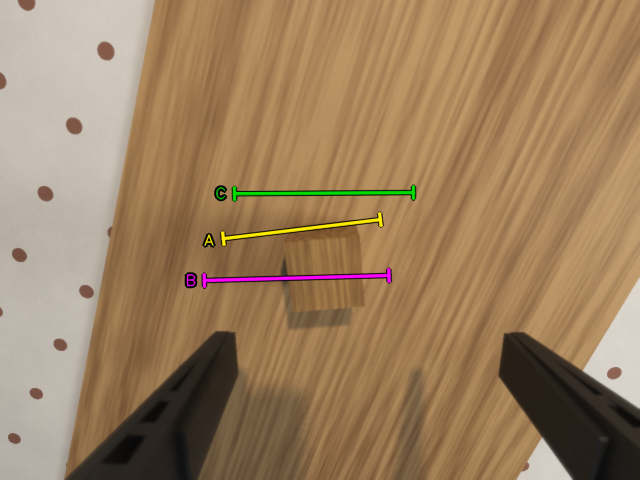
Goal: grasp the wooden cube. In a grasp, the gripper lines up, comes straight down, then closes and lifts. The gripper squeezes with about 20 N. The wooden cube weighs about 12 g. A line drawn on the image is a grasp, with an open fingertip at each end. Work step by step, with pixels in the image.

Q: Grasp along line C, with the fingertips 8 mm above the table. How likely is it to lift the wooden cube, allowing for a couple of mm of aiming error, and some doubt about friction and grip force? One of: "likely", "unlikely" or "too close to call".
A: Open fingertips: (234, 193) and (413, 192)
Way in: clear.
Between the pads: nothing. They close 6 mm to the side of it.
Answer: unlikely
